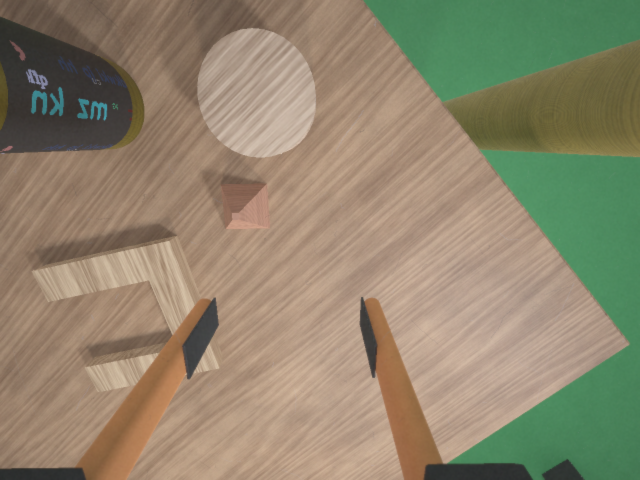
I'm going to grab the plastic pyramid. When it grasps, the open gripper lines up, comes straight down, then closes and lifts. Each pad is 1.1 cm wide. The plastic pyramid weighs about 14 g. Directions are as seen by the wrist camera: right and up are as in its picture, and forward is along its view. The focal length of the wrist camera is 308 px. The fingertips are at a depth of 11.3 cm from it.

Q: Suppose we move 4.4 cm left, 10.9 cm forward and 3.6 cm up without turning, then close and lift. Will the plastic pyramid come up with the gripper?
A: Yes.

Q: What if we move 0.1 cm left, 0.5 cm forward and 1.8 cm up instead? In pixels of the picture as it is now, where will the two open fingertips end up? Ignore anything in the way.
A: (220, 261) and (356, 261)

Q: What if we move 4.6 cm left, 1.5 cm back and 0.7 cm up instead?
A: (56, 301) and (221, 300)

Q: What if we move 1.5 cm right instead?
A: (259, 311) and (401, 310)

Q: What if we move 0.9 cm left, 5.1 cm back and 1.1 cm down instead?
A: (84, 425) and (348, 423)

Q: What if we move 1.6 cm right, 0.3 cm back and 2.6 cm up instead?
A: (260, 238) and (407, 238)

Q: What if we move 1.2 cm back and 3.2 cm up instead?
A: (205, 222) and (364, 221)

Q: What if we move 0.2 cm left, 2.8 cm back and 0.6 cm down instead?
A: (177, 358) and (368, 357)

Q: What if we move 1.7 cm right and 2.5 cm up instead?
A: (264, 242) and (406, 241)
